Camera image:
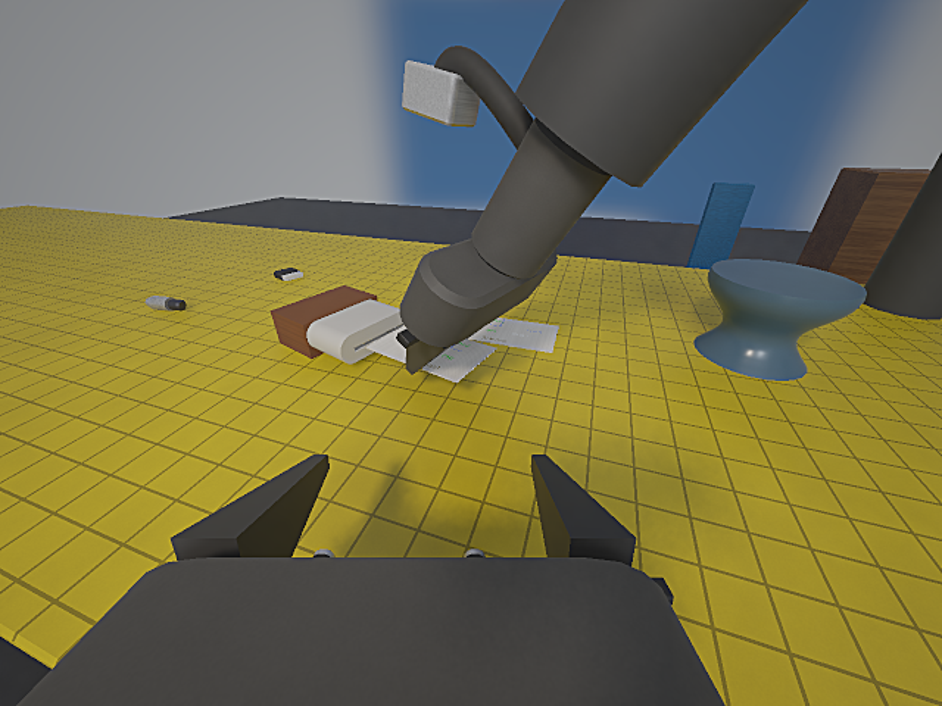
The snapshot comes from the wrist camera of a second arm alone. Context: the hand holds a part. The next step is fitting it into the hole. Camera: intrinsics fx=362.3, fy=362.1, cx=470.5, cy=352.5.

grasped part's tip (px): (390, 334)
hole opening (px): (381, 336)
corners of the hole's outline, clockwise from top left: (355, 348), (404, 323), (404, 325), (355, 351)
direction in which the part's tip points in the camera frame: [-0.84, -0.28, 0.47]
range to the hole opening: 31.7 cm
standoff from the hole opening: 10.7 mm
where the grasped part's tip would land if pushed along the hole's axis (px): (381, 330)
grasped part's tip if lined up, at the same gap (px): (390, 339)
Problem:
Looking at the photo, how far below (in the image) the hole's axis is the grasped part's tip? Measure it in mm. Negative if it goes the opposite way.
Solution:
-4.4
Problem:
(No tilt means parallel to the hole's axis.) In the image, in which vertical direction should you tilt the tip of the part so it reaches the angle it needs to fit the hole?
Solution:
Up
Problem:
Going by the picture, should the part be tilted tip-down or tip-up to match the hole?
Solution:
tip-up
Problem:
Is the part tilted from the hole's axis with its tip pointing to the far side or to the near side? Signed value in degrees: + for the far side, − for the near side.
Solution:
-1.5
